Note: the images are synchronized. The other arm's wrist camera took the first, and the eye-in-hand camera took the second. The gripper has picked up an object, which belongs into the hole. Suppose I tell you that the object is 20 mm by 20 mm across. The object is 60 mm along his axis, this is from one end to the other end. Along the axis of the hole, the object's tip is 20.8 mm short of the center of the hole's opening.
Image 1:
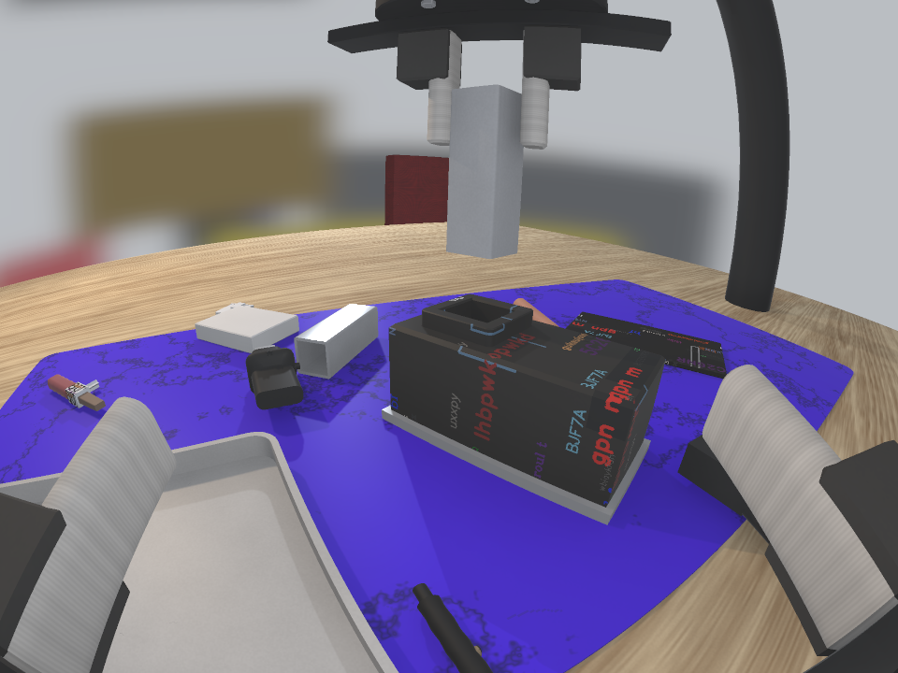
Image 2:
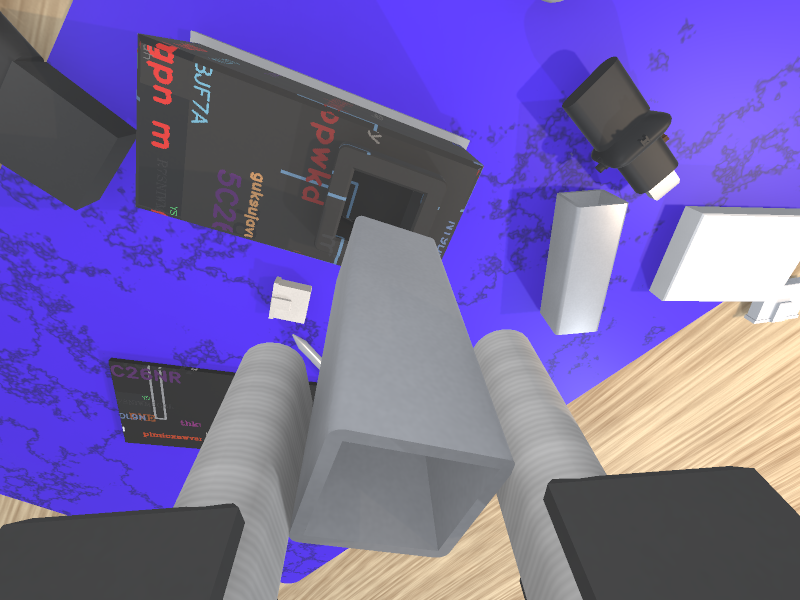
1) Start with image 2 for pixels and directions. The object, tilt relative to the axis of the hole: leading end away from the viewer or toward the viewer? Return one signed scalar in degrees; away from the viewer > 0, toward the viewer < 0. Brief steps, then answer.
If it were straight, the object would be seen about 26° from end-on
It's seen about 26° from end-on
Its tail end leans 26 - 26 = 0°
=> 0
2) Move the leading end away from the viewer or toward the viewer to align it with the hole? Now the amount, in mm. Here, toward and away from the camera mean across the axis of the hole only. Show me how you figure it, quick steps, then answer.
Image 2: leading end at [384, 263], hole at [378, 217]
Image 1: leading end at [482, 252], hole at [479, 309]
Let g be the gap along the axis, d the offset away from image 2's camera, and s the offset to the right in image 2
s ≈ 1.2 mm
In image 2 it looks 11.3 mm out along the axis: 0.33 g + 0.95 d - 0.02 s = 11.3
In image 1 it looks 21.4 mm out along the axis: 0.96 g + 0.29 d + 0.07 s = 21.4
Solving: g = 20.8 mm, d = 4.7 mm
=> 4.7 mm toward
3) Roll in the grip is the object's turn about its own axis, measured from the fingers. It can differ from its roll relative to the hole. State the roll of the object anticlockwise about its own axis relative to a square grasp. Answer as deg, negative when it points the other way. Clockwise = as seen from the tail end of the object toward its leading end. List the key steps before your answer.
Across its leading end, its midline runs from [345, 252] to [421, 274]
Square in the fingers, that would run from [344, 265] to [424, 261]
So it's rolled about 21° clockwise
=> -21
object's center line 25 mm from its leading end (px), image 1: [485, 185]
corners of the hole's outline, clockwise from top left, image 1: [440, 309], [472, 298], [516, 309], [486, 321]
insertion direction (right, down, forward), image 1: [-0.04, 0.93, 0.37]
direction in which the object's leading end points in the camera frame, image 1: [-0.03, 0.93, 0.37]
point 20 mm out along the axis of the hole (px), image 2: [379, 244]
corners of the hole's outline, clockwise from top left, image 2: [354, 170], [424, 195], [400, 257], [334, 237]
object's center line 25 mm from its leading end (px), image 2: [387, 321]
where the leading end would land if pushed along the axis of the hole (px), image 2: [383, 232]
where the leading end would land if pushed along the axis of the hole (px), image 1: [479, 305]
